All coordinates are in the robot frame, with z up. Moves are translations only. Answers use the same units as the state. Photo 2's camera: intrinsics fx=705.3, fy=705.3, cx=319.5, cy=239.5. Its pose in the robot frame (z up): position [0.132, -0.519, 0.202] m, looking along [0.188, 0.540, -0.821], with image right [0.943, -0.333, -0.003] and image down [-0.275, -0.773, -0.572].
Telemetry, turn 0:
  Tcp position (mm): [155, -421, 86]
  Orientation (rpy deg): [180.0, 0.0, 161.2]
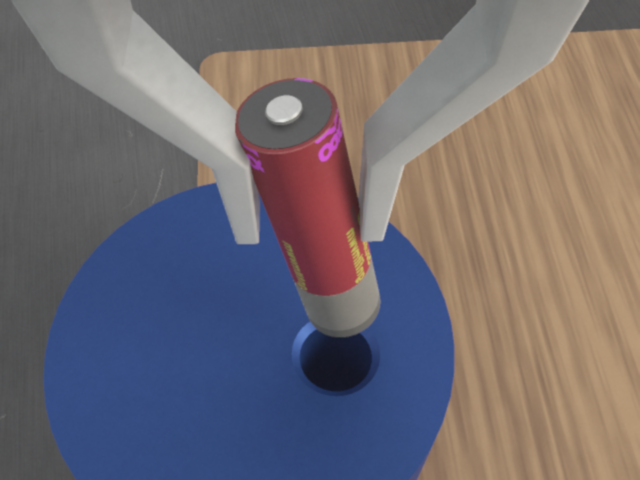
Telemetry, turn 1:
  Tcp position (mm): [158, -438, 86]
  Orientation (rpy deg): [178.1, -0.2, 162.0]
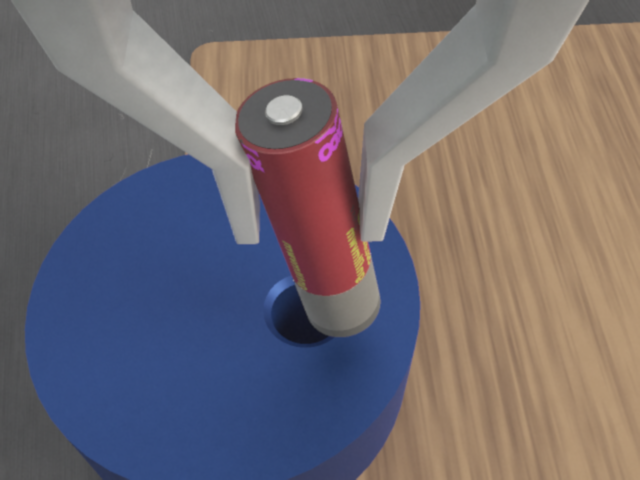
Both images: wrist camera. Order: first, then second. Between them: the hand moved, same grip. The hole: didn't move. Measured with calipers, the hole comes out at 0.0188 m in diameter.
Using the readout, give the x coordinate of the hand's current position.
158
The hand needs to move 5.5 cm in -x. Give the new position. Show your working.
Now at [158, -438, 86]
Move by [-55, 0, 0]
x: 158 - 55 = 103
y: -438 + 0 = -438
z: 86 + 0 = 86
Answer: [103, -438, 86]
